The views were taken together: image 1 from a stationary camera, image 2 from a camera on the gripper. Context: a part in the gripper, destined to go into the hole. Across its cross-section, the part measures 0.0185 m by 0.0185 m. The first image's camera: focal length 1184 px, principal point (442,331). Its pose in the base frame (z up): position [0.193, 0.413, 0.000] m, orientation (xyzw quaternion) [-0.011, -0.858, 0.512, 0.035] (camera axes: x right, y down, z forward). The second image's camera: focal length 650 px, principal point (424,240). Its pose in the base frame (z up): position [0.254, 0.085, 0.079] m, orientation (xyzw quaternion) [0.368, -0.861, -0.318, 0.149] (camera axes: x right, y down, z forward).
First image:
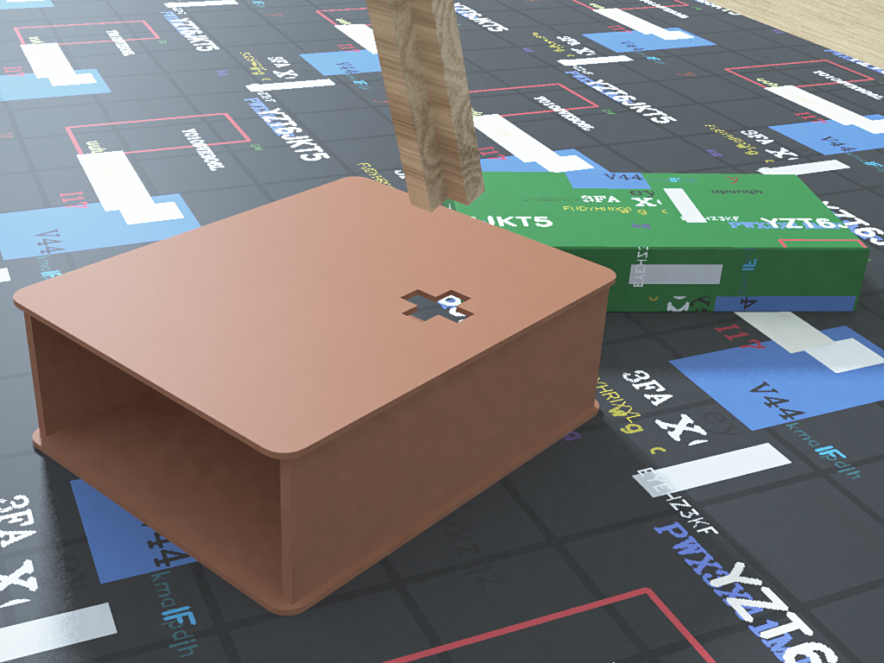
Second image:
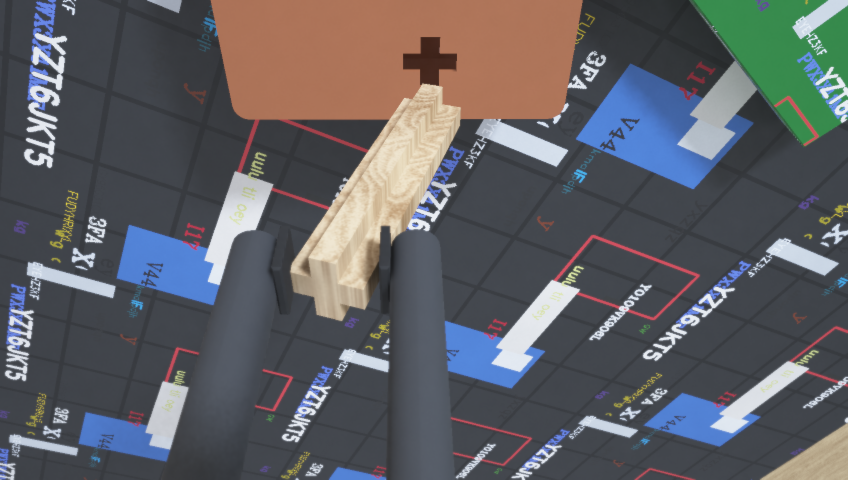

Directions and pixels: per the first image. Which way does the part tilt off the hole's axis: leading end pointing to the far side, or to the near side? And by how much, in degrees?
Far side, 15 deg
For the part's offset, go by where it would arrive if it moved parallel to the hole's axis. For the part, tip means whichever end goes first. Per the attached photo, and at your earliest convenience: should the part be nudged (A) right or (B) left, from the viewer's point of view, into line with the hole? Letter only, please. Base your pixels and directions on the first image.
B
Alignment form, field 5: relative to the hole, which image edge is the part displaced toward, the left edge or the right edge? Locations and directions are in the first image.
Right edge
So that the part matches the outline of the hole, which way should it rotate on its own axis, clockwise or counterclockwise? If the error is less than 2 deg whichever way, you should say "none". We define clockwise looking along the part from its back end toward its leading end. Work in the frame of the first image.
none
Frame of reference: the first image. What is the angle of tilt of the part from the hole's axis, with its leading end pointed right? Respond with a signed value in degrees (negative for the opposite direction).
11
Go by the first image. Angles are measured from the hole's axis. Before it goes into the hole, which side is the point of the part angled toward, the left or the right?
It's angled toward the right.
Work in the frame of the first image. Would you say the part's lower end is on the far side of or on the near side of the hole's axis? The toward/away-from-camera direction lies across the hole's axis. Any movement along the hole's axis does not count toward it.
Near side
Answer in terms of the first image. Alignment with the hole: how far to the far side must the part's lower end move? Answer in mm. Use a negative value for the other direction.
1
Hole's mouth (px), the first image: (436,305)
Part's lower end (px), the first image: (446,187)
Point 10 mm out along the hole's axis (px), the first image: (438,269)
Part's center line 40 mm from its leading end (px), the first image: (417,36)
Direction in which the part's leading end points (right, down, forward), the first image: [0.16, 0.72, 0.67]
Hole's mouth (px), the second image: (429,62)
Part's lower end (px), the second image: (432,111)
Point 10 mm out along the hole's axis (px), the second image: (430,75)
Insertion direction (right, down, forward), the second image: [-0.02, -0.66, 0.75]
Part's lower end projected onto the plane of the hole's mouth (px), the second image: (429,65)
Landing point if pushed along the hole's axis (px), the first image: (439,307)
